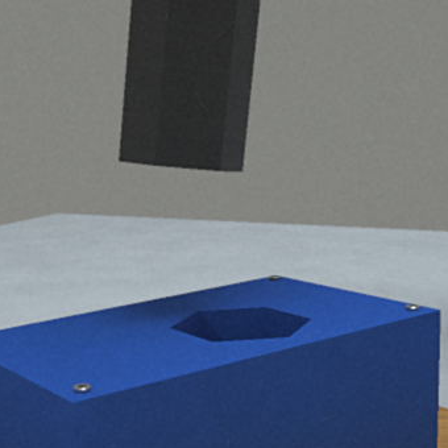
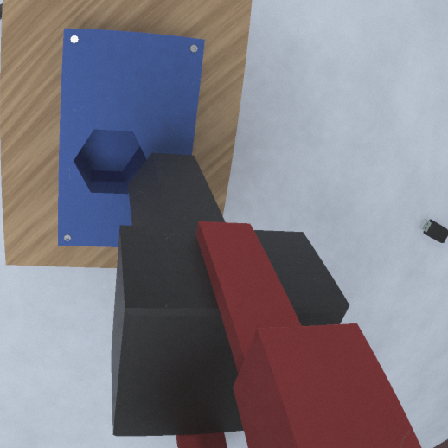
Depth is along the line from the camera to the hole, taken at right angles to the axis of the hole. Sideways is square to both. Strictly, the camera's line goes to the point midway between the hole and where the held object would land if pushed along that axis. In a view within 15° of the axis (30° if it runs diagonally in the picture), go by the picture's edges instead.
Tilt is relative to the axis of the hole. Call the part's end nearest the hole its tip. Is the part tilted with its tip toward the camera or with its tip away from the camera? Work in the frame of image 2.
It's tilted 7° with its tip toward the camera.
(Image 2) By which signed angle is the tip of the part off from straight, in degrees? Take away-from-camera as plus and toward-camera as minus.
-7°
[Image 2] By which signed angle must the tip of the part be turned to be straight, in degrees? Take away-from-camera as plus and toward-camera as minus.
+7°
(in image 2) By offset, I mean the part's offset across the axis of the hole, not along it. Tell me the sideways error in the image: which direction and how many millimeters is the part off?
Right, 21.8 mm
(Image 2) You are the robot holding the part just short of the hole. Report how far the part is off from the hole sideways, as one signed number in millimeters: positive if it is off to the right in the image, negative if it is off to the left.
+21.8 mm
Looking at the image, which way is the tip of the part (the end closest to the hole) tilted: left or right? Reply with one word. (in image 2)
right
